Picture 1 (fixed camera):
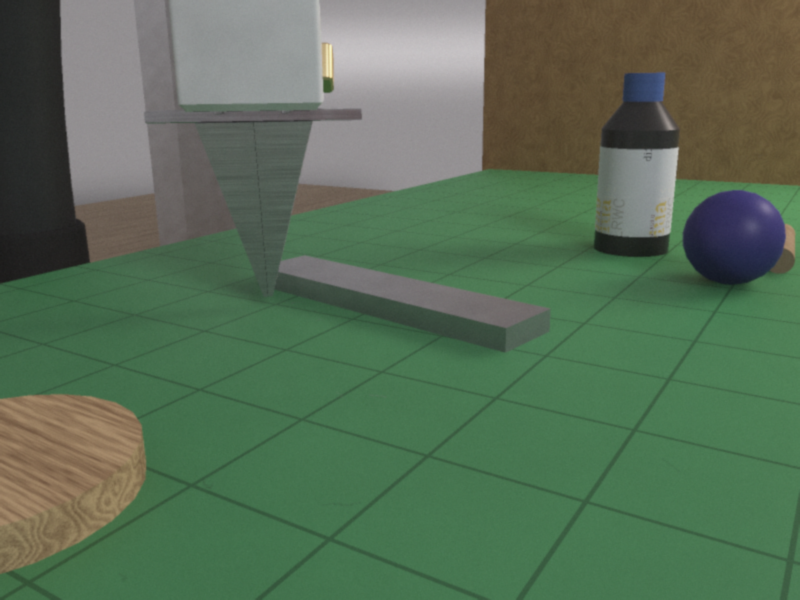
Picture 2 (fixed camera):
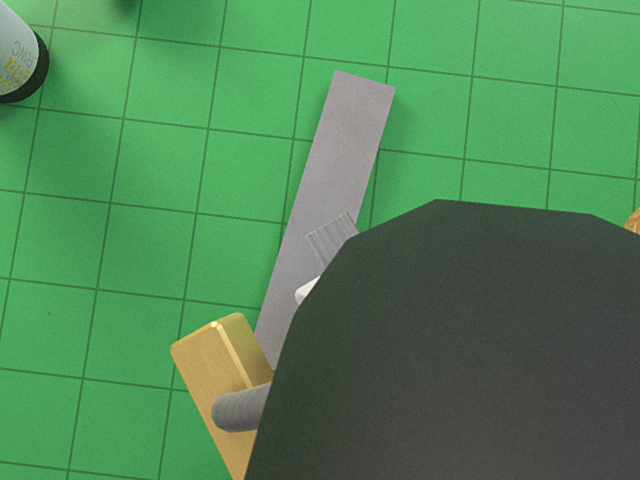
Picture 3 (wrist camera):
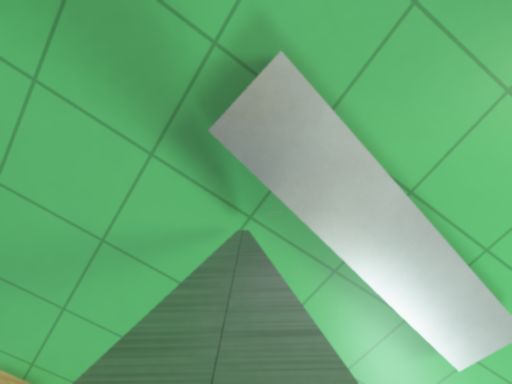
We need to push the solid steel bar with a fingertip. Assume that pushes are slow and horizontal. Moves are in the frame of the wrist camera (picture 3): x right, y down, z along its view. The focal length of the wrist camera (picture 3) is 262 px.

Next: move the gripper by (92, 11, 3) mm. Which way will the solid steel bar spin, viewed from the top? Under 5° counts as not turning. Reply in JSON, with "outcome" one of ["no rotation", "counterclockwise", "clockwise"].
{"outcome": "no rotation"}

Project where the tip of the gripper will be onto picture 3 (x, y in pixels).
(428, 253)

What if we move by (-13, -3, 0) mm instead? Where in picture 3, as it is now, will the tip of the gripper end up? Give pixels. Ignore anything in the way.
(216, 227)

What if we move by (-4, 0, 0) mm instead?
(235, 233)

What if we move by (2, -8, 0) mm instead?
(247, 216)
